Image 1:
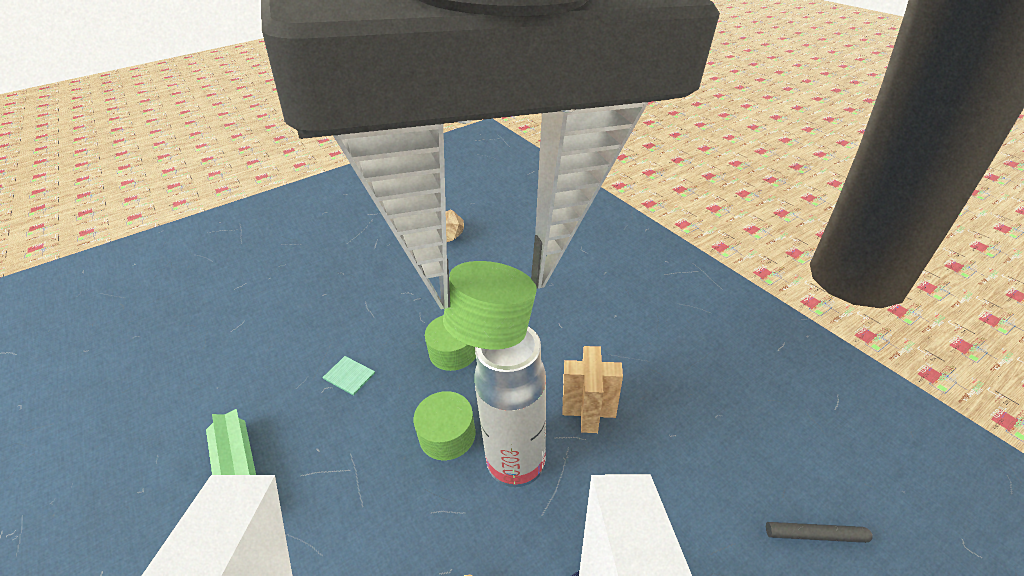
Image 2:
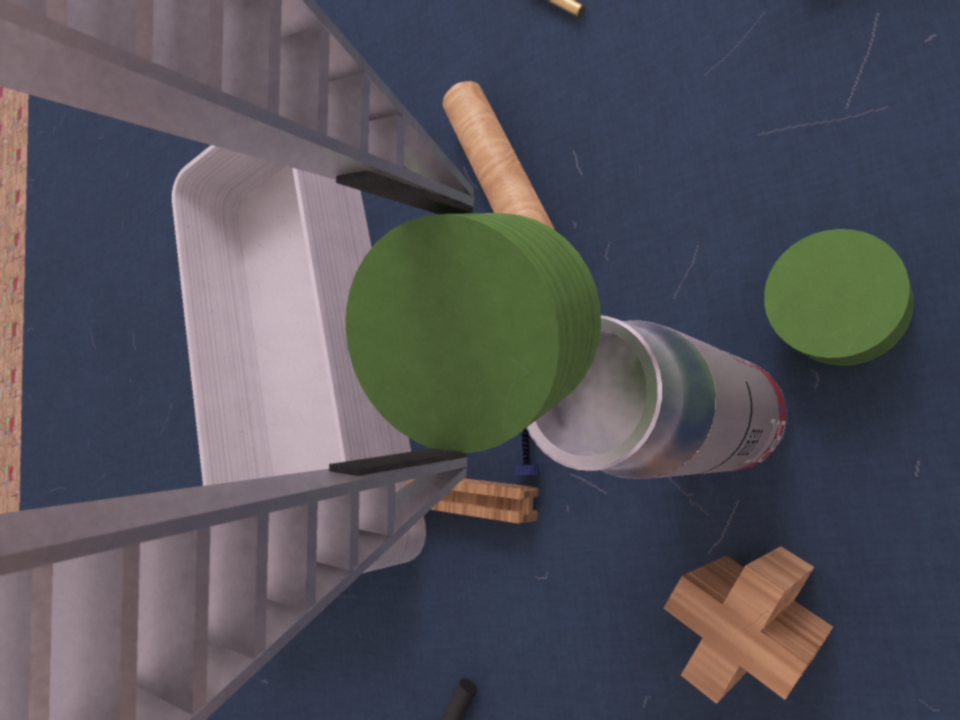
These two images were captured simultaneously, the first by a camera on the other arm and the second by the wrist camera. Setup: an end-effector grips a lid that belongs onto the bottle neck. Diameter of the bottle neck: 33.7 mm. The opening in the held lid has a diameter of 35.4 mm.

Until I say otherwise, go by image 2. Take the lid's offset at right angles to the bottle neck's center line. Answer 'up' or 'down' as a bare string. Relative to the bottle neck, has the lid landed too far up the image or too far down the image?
up

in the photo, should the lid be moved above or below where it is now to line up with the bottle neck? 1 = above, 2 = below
2

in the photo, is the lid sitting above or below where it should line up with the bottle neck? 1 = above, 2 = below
1

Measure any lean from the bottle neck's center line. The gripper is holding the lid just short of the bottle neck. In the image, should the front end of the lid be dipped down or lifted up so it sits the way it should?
down

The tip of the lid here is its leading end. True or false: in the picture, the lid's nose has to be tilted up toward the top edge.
False

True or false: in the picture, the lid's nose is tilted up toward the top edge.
True

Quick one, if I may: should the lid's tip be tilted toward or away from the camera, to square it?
Toward

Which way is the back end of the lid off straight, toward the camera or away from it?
Toward the camera, by 12°.

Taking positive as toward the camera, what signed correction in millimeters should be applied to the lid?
+7.9 mm
